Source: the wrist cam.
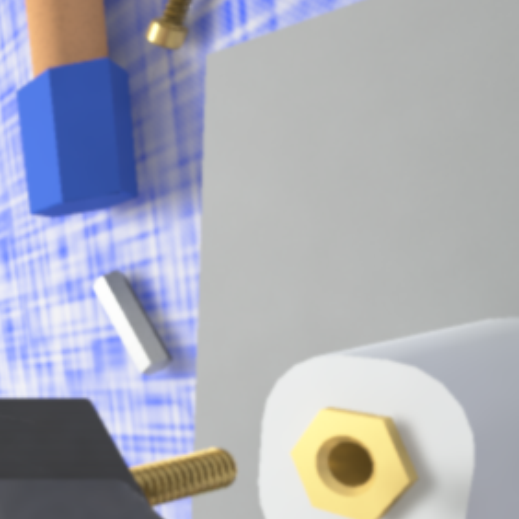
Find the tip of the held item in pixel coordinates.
x=221, y=467
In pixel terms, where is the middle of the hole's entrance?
x=344, y=466
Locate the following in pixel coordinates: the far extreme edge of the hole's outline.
x=324, y=471
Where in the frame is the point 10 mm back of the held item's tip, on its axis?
x=169, y=480
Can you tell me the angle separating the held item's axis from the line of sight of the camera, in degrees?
43
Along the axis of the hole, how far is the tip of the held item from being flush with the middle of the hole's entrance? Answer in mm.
16.4 mm
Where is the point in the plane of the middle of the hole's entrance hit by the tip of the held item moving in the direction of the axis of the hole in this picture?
x=299, y=444
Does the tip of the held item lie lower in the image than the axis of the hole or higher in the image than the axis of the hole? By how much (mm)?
4.9 mm higher
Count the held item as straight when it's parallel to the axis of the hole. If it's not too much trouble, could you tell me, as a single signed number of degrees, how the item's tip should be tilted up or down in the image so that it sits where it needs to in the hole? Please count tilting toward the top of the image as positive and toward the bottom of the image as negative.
+2°
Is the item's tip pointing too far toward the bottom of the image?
Yes
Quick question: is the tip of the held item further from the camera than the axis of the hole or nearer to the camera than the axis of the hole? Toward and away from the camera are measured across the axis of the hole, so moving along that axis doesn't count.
Further
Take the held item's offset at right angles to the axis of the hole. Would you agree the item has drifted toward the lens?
No
